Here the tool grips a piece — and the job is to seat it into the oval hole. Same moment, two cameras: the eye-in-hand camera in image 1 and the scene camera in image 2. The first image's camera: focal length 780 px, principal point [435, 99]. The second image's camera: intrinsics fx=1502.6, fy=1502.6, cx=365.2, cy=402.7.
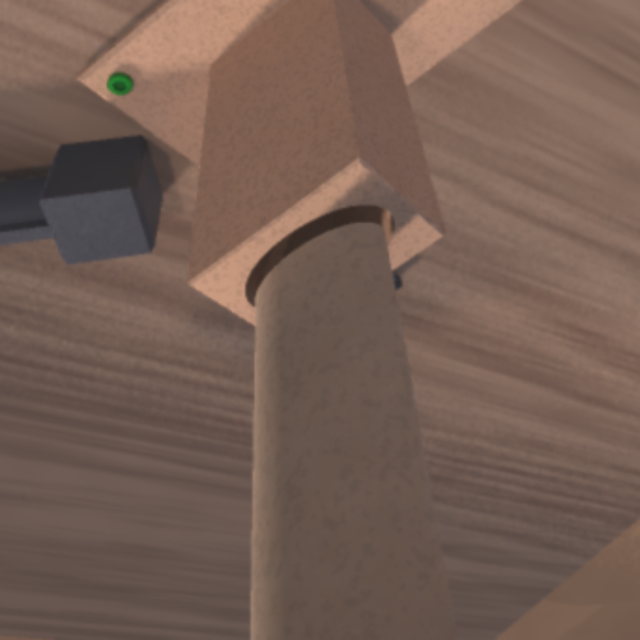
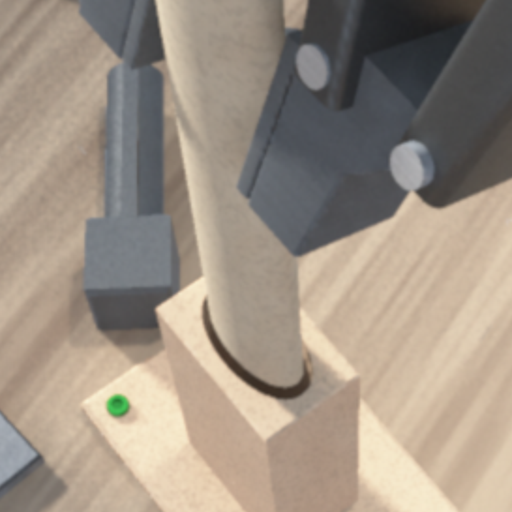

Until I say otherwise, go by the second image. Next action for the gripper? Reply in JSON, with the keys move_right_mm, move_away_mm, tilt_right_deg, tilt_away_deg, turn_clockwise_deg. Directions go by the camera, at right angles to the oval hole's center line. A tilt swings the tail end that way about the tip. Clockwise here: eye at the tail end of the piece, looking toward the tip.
{"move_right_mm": 0.0, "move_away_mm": 0.0, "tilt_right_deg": 0, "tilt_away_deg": 0, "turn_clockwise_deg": 0}
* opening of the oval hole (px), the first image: [319, 260]
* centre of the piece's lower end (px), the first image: [319, 269]
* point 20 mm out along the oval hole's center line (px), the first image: [329, 388]
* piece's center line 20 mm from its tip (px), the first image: [330, 401]
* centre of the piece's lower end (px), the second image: [255, 336]
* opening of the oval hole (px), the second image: [256, 341]
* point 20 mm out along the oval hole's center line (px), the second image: [249, 280]
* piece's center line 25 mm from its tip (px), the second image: [246, 257]
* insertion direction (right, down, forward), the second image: [-0.01, 0.41, 0.91]
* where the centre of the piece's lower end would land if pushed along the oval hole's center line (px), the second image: [256, 341]
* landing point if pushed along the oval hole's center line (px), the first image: [319, 260]
